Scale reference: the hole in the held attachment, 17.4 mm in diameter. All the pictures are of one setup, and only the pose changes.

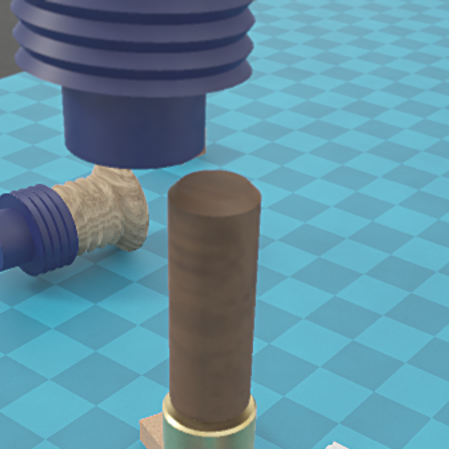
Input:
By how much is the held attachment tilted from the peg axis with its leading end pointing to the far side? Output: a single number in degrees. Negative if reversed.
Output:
-1.9
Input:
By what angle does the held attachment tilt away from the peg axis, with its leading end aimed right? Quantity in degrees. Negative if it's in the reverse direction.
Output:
-1.0
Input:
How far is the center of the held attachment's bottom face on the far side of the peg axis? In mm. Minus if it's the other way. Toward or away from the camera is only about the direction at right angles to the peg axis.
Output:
4.9
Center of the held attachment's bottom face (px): (135,143)

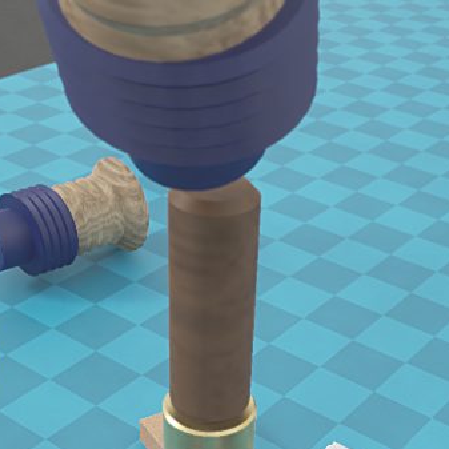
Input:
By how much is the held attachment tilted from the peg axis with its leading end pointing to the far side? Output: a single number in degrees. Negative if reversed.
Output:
27.4
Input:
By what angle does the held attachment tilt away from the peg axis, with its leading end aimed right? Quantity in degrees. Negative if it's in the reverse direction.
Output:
5.8
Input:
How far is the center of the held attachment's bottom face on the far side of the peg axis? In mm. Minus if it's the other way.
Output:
-1.4
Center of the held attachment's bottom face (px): (197,133)

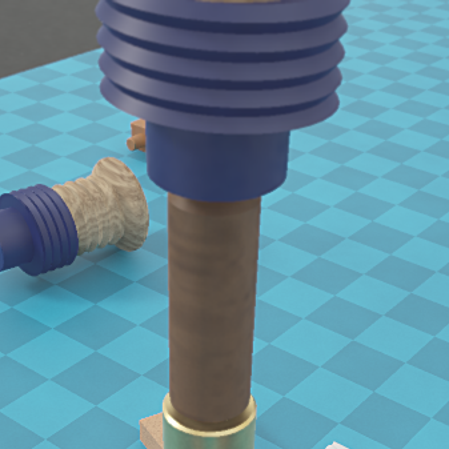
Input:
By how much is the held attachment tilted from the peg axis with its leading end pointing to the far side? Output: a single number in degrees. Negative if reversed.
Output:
0.0
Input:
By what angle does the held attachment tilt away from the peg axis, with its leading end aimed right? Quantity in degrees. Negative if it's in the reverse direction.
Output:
-0.1
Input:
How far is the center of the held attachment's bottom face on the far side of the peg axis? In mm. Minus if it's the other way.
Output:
-0.2
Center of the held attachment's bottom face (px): (216,171)

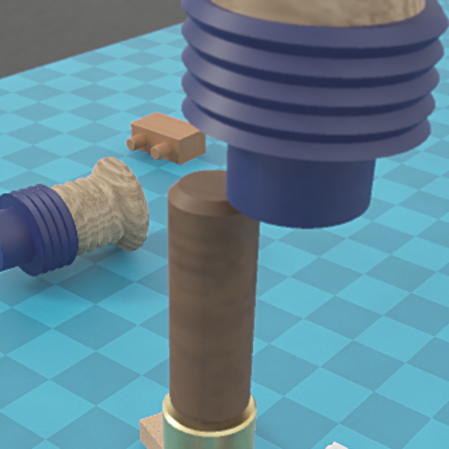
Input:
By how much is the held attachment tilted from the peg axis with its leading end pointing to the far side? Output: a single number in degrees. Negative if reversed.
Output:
0.0
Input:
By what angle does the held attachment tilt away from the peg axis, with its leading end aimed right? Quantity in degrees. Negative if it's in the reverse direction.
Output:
0.0
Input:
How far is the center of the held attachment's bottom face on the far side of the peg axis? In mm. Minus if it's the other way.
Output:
-6.7
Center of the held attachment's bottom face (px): (297,196)
